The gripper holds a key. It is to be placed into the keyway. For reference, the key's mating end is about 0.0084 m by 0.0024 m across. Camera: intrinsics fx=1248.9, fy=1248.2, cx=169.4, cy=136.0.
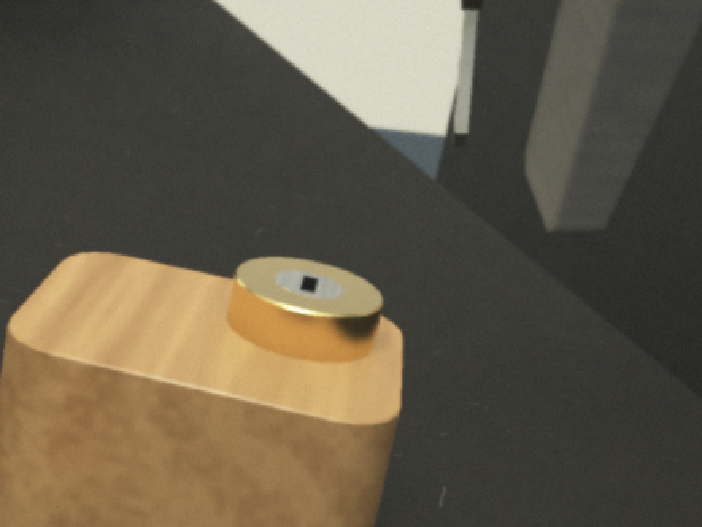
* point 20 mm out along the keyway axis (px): (327, 191)
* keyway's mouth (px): (309, 284)
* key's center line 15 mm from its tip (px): (465, 69)
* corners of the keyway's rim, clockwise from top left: (303, 275), (318, 278), (314, 293), (299, 290)
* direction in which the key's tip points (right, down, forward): [-0.05, 0.99, 0.14]
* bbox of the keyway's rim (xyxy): [299, 275, 318, 293]
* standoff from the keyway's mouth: 34 mm
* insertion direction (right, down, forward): [-0.16, 0.96, 0.24]
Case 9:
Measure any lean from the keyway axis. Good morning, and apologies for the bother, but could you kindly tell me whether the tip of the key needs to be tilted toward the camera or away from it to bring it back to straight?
Away
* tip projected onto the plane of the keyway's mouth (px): (422, 305)
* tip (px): (458, 145)
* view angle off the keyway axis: 70°
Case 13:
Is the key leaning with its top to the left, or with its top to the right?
Top to the left
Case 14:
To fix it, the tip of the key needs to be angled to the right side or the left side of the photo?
It needs to be angled to the left side.
